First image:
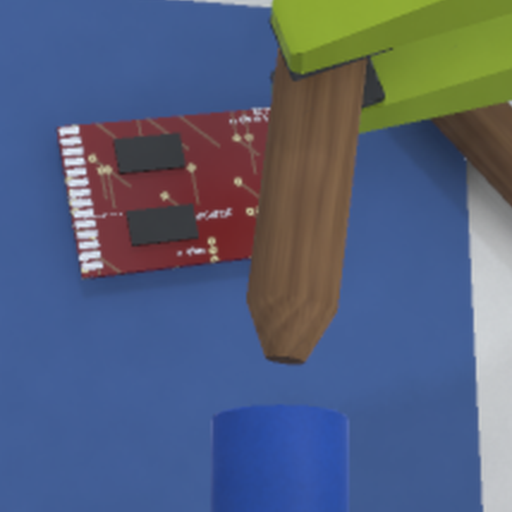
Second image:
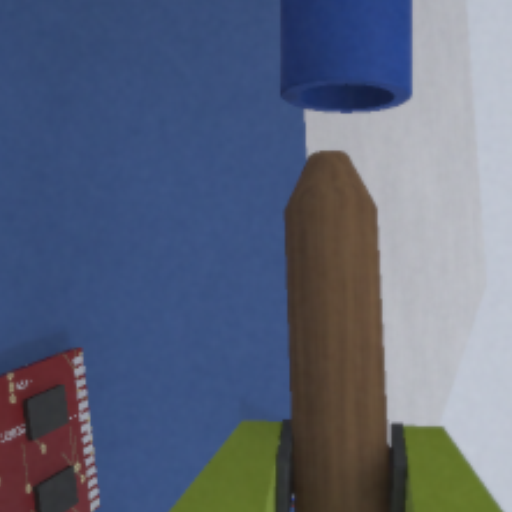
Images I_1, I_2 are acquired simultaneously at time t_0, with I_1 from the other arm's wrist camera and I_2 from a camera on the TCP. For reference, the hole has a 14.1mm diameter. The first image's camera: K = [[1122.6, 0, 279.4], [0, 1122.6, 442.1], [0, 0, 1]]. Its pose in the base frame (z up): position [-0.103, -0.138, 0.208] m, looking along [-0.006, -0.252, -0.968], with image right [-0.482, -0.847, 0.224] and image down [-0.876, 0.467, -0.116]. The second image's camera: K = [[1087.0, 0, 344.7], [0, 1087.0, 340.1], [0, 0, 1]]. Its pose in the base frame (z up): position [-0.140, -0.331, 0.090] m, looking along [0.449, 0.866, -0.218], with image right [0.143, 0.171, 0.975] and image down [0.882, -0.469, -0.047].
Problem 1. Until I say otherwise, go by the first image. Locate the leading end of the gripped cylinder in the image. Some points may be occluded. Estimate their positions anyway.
[285, 360]
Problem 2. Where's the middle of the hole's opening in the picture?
[279, 417]
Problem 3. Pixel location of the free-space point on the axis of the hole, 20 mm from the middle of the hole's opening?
[279, 279]
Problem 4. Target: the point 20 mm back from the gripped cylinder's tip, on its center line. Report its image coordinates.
[301, 225]
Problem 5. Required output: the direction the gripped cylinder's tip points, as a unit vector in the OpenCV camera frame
[-0.12, 0.99, -0.12]
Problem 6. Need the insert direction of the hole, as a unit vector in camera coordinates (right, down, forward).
[0.00, 0.99, -0.16]
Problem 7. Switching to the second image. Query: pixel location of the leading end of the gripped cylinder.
[328, 156]
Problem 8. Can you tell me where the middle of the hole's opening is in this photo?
[346, 97]
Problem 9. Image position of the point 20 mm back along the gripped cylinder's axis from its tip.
[334, 293]
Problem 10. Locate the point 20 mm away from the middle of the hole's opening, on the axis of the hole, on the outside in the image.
[345, 235]
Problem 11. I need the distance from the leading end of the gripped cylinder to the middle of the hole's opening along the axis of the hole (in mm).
8.8
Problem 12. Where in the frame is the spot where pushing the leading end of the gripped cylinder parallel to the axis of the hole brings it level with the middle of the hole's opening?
[328, 95]
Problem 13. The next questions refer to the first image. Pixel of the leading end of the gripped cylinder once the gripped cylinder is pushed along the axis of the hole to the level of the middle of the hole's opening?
[285, 420]
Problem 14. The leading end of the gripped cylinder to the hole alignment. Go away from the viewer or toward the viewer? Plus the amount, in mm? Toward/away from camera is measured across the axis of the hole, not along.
2.5 mm toward
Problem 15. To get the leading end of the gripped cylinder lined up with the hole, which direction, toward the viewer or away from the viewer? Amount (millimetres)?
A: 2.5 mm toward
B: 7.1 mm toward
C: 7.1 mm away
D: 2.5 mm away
A
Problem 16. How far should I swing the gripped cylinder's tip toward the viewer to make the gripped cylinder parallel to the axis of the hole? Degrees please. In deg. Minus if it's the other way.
2
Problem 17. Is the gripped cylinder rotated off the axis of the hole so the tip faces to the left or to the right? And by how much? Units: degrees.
7 deg left
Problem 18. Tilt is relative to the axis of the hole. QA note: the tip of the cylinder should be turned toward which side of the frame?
Right
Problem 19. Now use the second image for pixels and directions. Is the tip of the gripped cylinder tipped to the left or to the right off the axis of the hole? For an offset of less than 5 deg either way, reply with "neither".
neither
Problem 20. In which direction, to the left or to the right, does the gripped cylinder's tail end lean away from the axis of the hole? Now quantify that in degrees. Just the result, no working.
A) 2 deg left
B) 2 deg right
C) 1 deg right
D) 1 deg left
B
